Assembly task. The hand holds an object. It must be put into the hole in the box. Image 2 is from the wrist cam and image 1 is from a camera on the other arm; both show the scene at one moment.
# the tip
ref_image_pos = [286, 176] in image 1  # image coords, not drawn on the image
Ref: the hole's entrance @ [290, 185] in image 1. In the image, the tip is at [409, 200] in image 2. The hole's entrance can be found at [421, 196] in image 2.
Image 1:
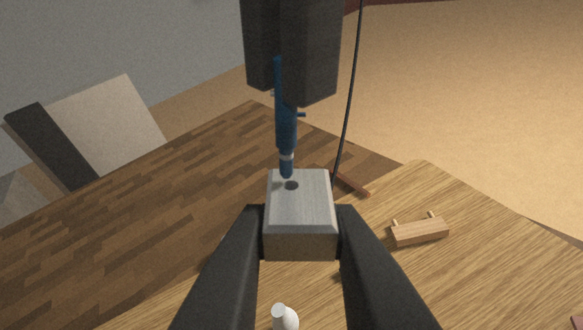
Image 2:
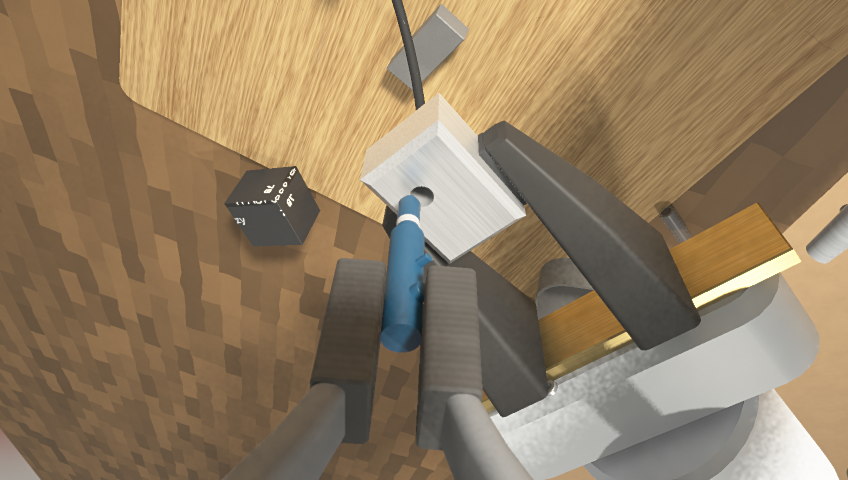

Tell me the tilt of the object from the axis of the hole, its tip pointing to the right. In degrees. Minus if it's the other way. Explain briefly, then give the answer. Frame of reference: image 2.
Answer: Tip at [409, 200]
30 mm back along its center line: [404, 282]
If it were straight, that would be at [402, 282]
The difference has a component of 1.7 px to the right
At about 4.93 px/mm, that's 1.7 / 4.93 = 0.3 mm
Its tail end leans asin(0.3 / 30) = 1° that way, so its tip points to the left
So: -1

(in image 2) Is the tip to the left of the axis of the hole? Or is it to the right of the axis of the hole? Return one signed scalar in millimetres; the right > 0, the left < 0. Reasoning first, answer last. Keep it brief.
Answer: Tip at [409, 200], hole at [421, 196]
Gap along the axis ≈ 2.6 mm
Pushed straight in, it lands at [410, 194]
Its miss has a component of 11.7 px to the left
Scale that way ≈ 4.06 px/mm
Offset = 11.7 / 4.06 = 2.9 mm
So: -2.9

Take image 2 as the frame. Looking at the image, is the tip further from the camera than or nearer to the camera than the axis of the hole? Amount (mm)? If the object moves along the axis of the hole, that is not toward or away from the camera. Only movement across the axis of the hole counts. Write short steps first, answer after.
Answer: Image 2: tip at [409, 200], hole at [421, 196]
Image 1: tip at [286, 176], hole at [290, 185]
Let g be the gap along the axis, d the offset away from image 2's camera, and s the offset to the right in image 2
s ≈ -2.9 mm
In image 2 it looks 1.1 mm out along the axis: 0.55 g + 0.83 d + 0.01 s = 1.1
In image 1 it looks 3.4 mm out along the axis: 0.76 g - 0.46 d - 0.45 s = 3.4
Solving: g = 2.6 mm, d = -0.3 mm
So: nearer, 0.3 mm
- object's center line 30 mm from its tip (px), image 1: [286, 105]
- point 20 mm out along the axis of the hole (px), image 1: [290, 141]
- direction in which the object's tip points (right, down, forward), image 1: [-0.01, 0.80, 0.60]
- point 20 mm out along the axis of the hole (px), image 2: [418, 246]
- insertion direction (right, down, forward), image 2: [0.03, -0.61, 0.79]
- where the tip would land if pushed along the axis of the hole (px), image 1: [286, 181]
